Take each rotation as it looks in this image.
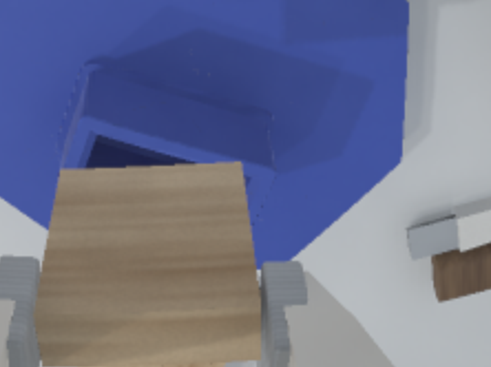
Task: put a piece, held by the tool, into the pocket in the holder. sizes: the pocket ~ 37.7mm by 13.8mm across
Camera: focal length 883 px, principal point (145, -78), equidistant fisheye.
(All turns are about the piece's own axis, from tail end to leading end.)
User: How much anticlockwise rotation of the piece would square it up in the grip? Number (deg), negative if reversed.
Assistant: -5
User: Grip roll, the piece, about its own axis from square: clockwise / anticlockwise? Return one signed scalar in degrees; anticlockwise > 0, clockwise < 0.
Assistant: 5
